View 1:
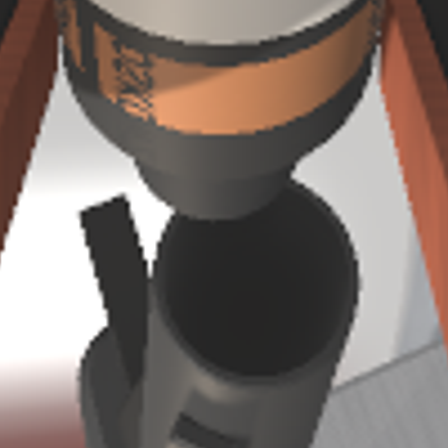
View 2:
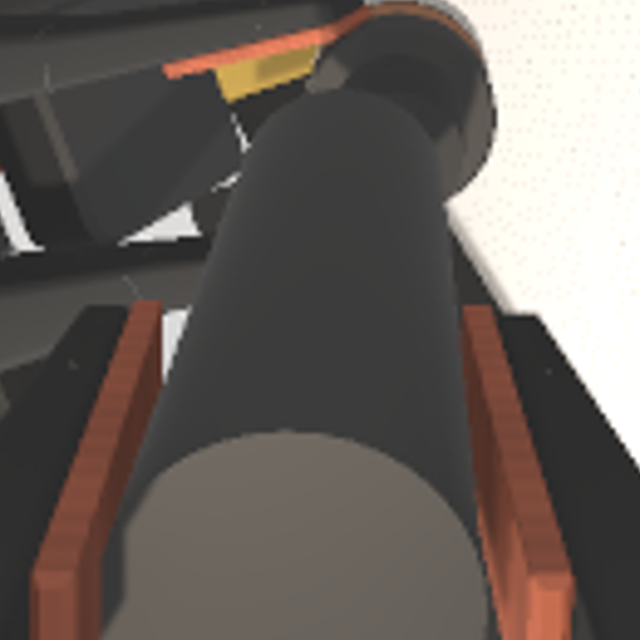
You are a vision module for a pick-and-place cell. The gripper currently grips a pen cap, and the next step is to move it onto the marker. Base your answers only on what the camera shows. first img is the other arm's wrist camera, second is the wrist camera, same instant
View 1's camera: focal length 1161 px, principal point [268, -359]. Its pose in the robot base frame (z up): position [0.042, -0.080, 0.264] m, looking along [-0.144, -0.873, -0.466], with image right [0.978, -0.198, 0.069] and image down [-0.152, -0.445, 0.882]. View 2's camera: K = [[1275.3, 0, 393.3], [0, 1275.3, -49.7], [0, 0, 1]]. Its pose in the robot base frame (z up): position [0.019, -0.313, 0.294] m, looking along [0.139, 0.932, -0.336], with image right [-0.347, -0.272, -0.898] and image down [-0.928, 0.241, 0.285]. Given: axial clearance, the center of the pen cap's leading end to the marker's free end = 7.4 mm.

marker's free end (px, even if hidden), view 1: [215, 191]
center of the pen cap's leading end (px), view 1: [256, 272]
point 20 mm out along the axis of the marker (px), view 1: [213, 286]
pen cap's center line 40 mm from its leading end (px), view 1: [226, 425]
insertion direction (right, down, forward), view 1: [0.04, -0.77, -0.63]
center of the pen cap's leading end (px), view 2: [341, 186]
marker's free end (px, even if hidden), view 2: [395, 187]
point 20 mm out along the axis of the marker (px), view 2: [392, 262]
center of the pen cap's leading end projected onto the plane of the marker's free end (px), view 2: [346, 163]
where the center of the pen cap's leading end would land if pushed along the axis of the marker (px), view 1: [259, 235]
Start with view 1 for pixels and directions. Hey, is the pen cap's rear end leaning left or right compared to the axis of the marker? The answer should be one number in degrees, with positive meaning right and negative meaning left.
-3
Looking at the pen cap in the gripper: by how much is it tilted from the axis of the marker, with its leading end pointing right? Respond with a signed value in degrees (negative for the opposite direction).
+3
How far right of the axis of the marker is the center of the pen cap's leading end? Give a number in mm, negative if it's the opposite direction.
+4
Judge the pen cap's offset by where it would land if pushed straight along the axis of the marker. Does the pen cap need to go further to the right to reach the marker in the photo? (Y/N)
N
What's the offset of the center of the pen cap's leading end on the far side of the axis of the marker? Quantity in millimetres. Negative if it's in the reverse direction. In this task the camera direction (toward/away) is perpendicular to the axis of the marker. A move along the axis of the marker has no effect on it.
-4
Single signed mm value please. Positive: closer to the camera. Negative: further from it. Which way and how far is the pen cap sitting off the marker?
4
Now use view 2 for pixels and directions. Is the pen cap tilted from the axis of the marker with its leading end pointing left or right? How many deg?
left, 1°
